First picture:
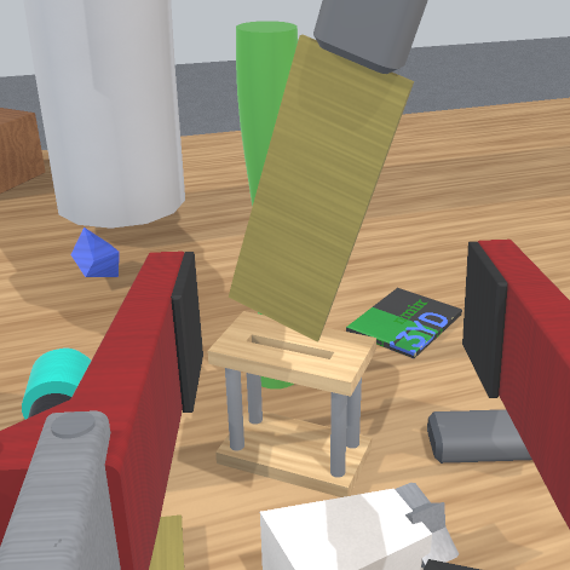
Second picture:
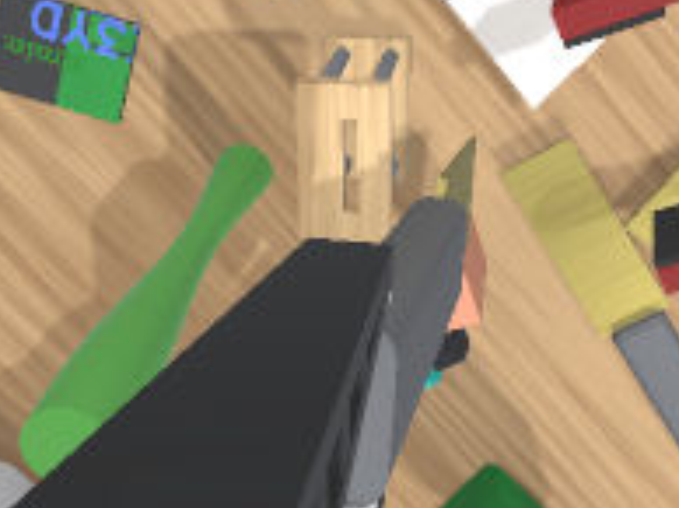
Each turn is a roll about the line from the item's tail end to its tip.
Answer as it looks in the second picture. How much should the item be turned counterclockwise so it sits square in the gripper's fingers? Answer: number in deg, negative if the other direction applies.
0
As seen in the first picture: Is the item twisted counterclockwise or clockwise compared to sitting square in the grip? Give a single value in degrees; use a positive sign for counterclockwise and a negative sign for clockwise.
0
